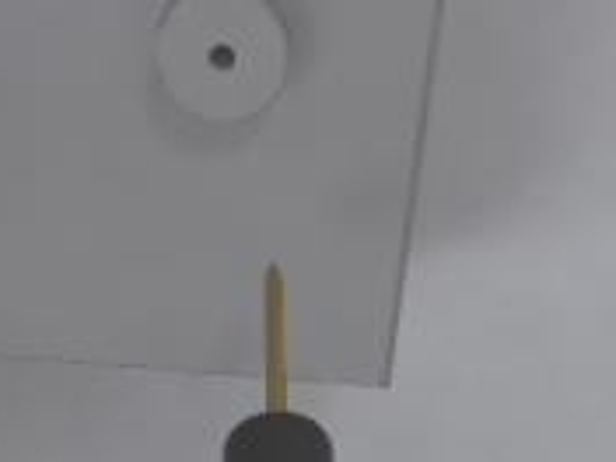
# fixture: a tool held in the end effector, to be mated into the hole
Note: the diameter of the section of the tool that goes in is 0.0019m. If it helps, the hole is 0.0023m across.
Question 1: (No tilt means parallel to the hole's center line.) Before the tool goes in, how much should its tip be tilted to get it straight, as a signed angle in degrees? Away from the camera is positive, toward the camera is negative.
+3°

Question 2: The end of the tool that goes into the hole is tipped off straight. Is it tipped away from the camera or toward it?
toward

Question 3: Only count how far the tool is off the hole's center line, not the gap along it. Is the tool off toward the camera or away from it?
away

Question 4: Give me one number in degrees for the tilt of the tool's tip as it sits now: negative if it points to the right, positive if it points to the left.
+3°

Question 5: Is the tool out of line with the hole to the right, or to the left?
right
